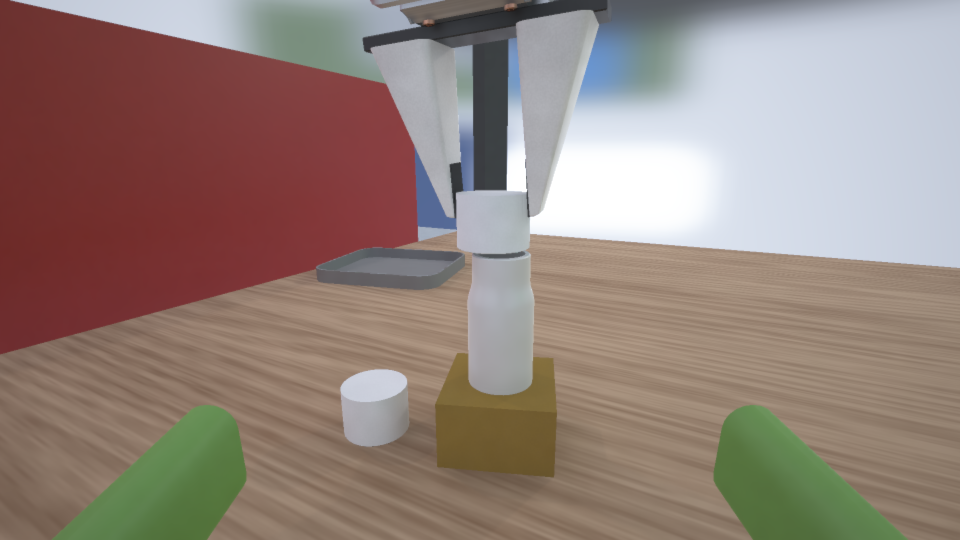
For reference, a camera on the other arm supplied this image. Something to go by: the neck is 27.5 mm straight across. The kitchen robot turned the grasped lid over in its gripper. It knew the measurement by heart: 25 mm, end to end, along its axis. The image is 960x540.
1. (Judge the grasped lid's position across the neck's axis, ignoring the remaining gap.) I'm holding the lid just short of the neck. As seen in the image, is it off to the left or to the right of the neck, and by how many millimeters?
To the left, 3.8 mm

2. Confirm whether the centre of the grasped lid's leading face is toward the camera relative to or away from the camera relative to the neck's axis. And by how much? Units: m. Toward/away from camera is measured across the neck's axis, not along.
Unclear from this view: probably between 0.0020 m toward and 0.0080 m away. I'd look again from closer, or from another side.

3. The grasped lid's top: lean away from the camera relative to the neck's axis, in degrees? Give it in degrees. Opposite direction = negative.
0.0

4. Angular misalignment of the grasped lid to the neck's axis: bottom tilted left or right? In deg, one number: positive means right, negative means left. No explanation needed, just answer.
0.0
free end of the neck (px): (501, 253)
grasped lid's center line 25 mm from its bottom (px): (493, 193)
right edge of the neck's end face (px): (529, 253)
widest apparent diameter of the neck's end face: 56 px
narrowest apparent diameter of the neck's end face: 12 px
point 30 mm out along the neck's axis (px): (501, 188)
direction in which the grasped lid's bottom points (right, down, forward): [0.00, 0.97, 0.25]
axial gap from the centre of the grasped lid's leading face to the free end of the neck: 0.0023 m
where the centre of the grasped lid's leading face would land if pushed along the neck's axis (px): (493, 251)
